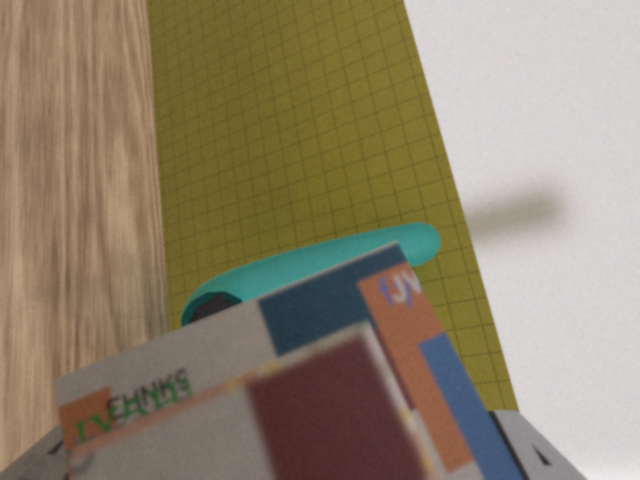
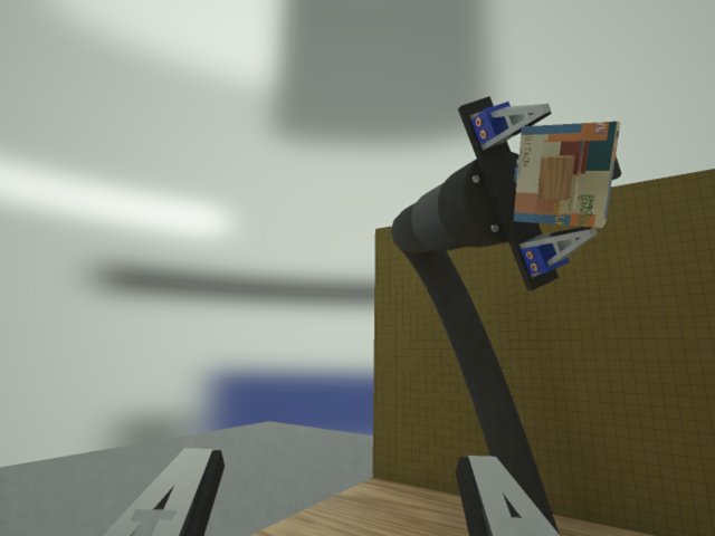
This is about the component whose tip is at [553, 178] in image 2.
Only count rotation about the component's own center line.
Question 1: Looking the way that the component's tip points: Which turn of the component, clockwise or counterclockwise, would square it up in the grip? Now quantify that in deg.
Clockwise, 24.4 degrees
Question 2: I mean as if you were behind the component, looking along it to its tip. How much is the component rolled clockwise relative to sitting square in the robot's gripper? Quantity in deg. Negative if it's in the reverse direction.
-24.4
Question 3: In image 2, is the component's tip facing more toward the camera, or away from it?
Toward
